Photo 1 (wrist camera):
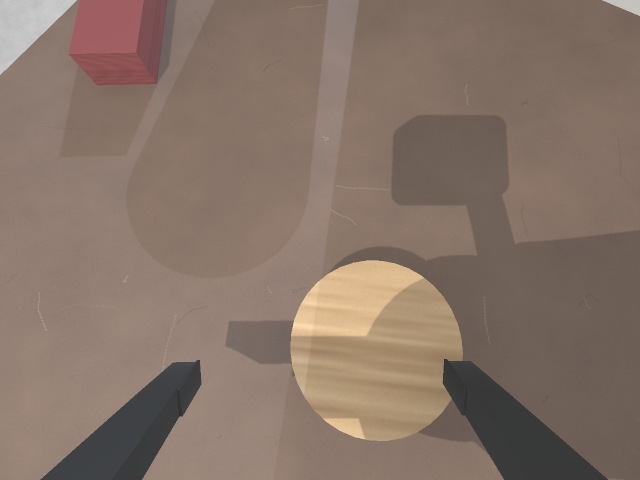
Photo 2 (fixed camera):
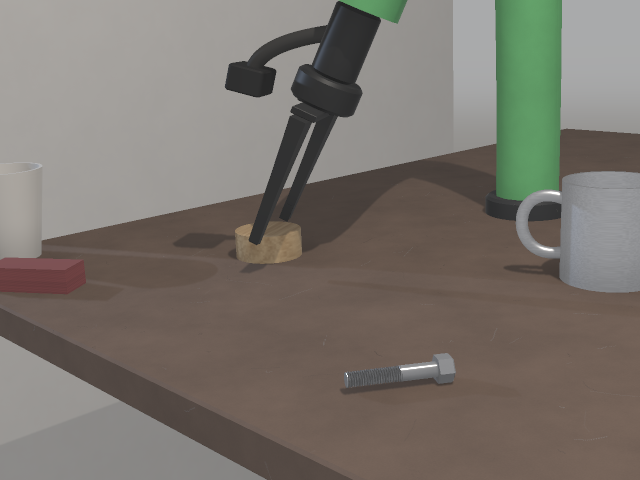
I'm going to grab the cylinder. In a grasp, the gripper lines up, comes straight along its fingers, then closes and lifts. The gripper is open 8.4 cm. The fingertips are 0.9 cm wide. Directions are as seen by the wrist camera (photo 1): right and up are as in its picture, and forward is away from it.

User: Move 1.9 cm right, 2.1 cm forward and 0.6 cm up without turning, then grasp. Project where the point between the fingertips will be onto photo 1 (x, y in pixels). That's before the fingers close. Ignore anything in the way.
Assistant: [367, 336]

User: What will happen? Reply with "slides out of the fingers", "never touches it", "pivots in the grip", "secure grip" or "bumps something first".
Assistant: secure grip
